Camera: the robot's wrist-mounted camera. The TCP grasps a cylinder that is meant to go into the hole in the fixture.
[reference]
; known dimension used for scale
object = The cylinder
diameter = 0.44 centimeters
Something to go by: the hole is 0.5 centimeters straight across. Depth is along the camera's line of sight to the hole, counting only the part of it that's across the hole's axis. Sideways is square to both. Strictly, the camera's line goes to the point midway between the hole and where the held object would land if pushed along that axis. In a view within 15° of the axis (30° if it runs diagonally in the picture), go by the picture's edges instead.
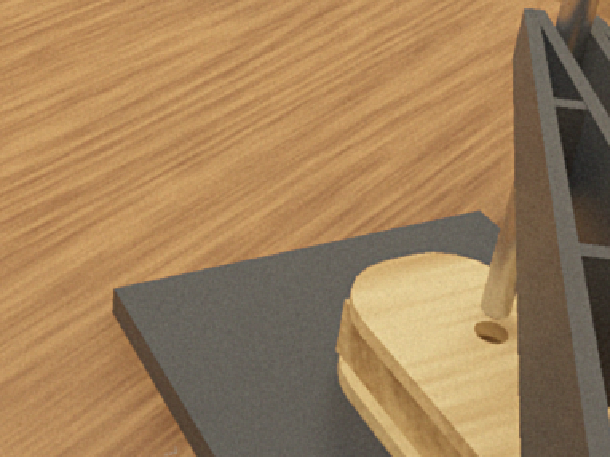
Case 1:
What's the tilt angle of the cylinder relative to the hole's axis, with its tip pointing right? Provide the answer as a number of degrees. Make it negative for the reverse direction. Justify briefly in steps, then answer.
Tip at x=494, y=312
30 mm back along its center line: x=542, y=138
If it were straight, that would be at x=538, y=137
The difference has a component of 4.2 px right
At about 7.86 px/mm, that's 4.2 / 7.86 = 0.5 mm
Its tail end leans asin(0.5 / 30) = 1° that way, so its tip points left
=> -1

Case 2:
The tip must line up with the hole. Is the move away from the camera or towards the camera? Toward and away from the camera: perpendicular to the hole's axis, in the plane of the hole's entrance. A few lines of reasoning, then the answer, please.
Tip at x=494, y=312, hole at x=491, y=332
Gap along the axis ≈ 2.6 mm
Pushed straight in, it lands at x=490, y=326
Its miss has a component of 5.4 px away from the camera
Scale that way ≈ 4.18 px/mm
Offset = 5.4 / 4.18 = 1.3 mm
=> towards

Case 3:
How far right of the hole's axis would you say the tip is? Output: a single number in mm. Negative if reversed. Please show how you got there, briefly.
Tip at x=494, y=312, hole at x=491, y=332
Gap along the axis ≈ 2.6 mm
Pushed straight in, it lands at x=490, y=326
Its miss has a component of 2.2 px left
Scale that way ≈ 7.25 px/mm
Offset = 2.2 / 7.25 = 0.3 mm
=> -0.3

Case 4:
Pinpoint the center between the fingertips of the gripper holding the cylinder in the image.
x=554, y=37

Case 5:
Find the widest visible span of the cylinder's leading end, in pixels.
21 px

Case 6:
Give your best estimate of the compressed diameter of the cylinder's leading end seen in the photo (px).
12 px

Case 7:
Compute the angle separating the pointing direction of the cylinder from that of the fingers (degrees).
90°

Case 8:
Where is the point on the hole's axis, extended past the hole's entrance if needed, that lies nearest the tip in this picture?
x=494, y=318
